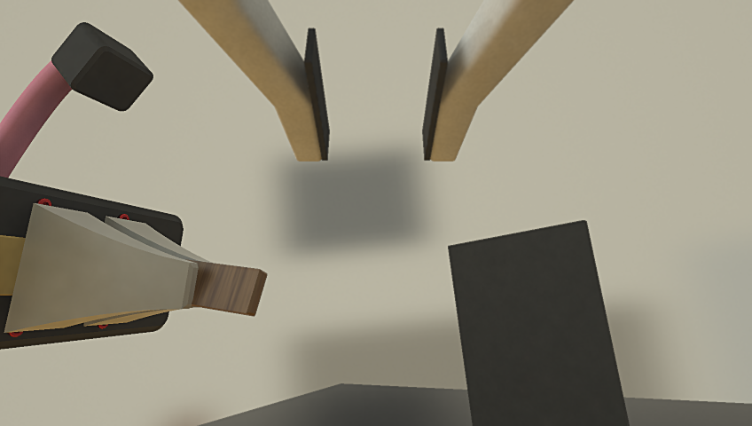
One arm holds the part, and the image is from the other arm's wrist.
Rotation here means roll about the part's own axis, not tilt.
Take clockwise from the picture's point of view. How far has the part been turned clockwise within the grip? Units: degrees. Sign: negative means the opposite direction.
15
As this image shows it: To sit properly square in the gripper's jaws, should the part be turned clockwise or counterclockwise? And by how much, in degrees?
counterclockwise, 15 deg
